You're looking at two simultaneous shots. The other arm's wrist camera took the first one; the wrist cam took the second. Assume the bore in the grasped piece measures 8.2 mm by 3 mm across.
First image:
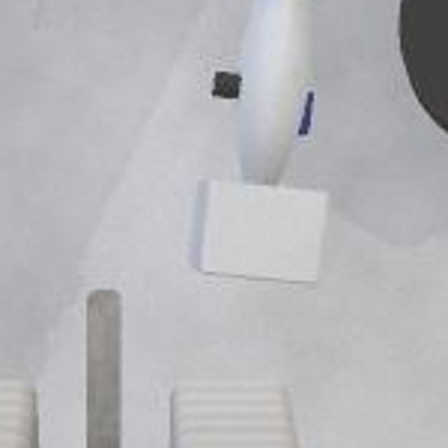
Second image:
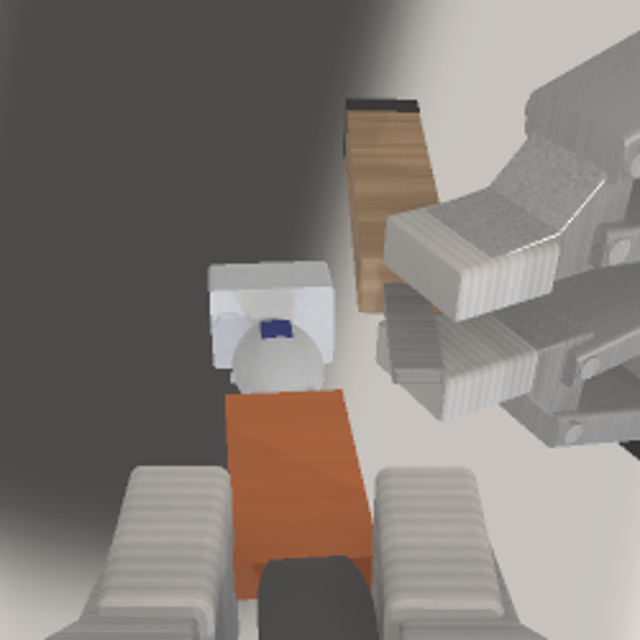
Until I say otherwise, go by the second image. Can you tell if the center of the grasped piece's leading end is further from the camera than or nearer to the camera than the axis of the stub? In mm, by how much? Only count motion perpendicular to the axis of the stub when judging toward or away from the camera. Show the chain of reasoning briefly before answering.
The second image: leading end at (269, 300), stub at (418, 378)
The first image: leading end at (249, 274), stub at (104, 290)
Let g be the gap along the axis, d the offset away from the second image's camera, and s the offset to the right in the second image
s ≈ -21.9 mm
In the second image it looks -14.8 mm out along the axis: 0.58 g + 0.81 d + 0.09 s = -14.8
In the first image it looks 1.6 mm out along the axis: 1.0 g = 1.6
Solving: g = 1.6 mm, d = -17.0 mm
Answer: 17.0 mm nearer
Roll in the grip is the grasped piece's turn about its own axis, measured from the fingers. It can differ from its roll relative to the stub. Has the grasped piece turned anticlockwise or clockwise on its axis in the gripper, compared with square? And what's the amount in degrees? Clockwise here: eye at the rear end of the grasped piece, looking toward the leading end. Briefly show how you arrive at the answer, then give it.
Across its leading end, its midline runs from (210, 302) to (327, 298)
Square in the fingers, that would run from (210, 302) to (327, 298)
So it's rolled about 0°
Answer: 0 degrees
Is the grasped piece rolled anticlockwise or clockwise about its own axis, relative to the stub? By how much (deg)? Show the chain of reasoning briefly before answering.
Across its leading end, its midline runs from (210, 302) to (327, 298)
Matched to the stub, that would run from (210, 301) to (327, 299)
So it's rolled about 1° anticlockwise
Answer: 1 degree anticlockwise
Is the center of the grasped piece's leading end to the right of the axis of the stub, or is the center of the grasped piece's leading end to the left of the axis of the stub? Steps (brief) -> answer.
Leading end at (269, 300), stub at (418, 378)
Gap along the axis ≈ 1.7 mm
Pushed straight on, it lands at (269, 294)
Its miss has a component of 143.2 px to the left
Scale that way ≈ 6.55 px/mm
Offset = 143.2 / 6.55 = 21.9 mm
Answer: Left
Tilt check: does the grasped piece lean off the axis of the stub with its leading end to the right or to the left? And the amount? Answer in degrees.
5 degrees left
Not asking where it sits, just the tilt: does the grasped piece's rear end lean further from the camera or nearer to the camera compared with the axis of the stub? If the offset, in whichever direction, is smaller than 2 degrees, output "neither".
Nearer
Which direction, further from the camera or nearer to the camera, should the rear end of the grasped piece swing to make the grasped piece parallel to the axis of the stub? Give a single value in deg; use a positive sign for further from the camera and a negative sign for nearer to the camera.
5
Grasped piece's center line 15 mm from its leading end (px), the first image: (267, 127)
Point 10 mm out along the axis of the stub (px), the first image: (104, 170)
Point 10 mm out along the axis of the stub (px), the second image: (424, 417)
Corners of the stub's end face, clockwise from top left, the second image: (398, 374), (440, 374), (439, 383), (397, 382)
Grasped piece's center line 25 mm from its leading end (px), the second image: (280, 385)
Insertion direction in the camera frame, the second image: [-0.01, -0.69, 0.73]
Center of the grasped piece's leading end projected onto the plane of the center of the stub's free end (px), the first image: (249, 290)
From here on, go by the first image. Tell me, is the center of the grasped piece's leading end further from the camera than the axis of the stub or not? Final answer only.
Yes
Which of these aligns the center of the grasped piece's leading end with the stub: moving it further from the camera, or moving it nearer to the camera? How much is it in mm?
24.2 mm nearer
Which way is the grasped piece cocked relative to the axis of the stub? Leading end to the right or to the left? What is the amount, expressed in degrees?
6 degrees left
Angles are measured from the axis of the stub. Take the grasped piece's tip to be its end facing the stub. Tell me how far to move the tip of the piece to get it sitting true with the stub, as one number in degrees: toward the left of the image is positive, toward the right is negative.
-6°
